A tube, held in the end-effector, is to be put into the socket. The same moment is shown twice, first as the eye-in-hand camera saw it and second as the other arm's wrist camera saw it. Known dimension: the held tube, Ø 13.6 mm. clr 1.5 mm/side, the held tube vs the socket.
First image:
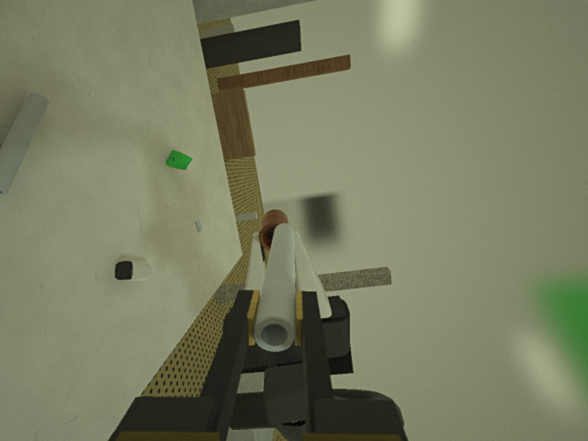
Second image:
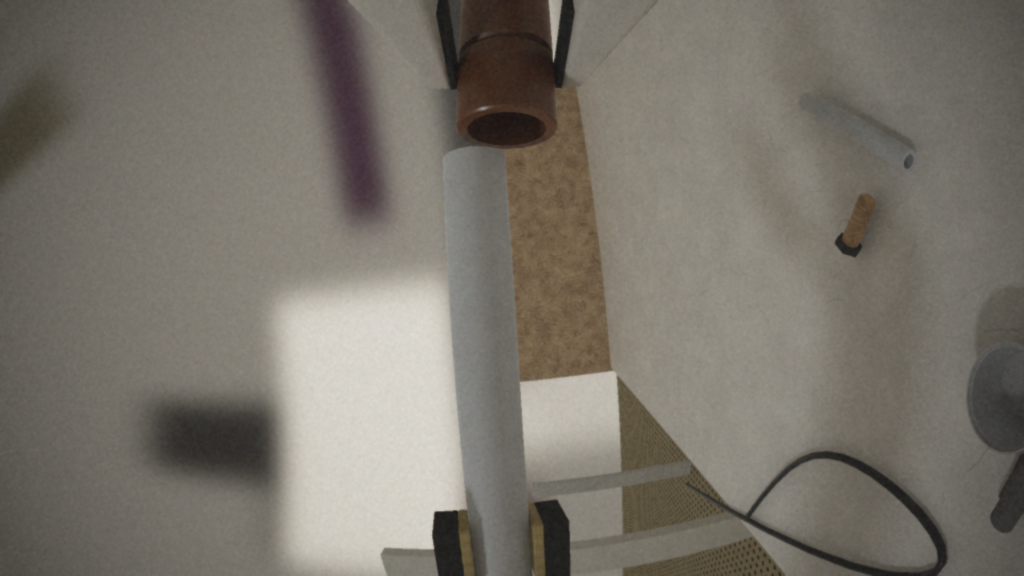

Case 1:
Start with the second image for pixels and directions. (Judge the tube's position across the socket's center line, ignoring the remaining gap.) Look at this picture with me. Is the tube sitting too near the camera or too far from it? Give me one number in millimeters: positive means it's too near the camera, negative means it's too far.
-4.7 mm
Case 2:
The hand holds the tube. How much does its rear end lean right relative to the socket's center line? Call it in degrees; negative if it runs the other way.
2.9
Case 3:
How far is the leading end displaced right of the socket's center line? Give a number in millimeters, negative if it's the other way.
-7.0
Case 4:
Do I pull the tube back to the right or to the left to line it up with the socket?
right
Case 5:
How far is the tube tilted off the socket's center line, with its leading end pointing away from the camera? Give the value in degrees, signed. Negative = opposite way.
-1.2
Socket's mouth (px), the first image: (274, 237)
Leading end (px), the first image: (284, 232)
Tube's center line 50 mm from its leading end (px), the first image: (281, 266)
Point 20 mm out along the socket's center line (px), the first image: (274, 249)
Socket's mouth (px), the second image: (506, 130)
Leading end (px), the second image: (474, 158)
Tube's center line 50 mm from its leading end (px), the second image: (488, 390)
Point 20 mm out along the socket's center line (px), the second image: (508, 221)
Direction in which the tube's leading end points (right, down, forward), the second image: [-0.06, -1.00, 0.05]
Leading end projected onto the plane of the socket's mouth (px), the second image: (474, 139)
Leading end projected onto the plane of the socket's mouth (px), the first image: (284, 230)
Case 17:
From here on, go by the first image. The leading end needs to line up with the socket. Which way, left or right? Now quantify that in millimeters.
Left, 6.7 mm
